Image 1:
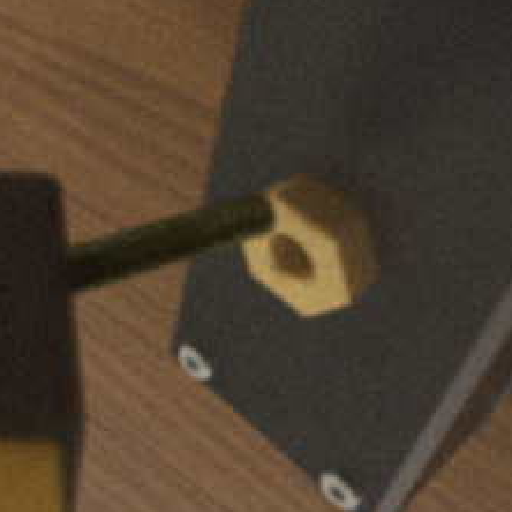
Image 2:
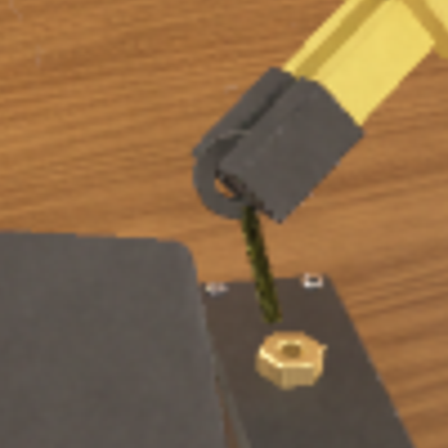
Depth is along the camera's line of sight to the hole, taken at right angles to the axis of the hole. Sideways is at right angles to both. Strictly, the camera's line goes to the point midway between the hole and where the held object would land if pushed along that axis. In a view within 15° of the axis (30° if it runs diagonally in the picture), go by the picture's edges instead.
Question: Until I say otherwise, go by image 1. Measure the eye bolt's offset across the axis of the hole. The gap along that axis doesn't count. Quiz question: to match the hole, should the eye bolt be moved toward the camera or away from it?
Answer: Away from it
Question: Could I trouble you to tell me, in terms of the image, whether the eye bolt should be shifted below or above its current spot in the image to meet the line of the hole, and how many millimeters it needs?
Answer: Below, 4.6 mm
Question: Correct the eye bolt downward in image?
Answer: Yes
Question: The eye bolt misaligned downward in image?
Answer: No
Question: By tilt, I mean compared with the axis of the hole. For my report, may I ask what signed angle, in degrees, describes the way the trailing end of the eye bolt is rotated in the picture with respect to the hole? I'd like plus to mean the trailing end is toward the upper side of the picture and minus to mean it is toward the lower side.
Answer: +16°
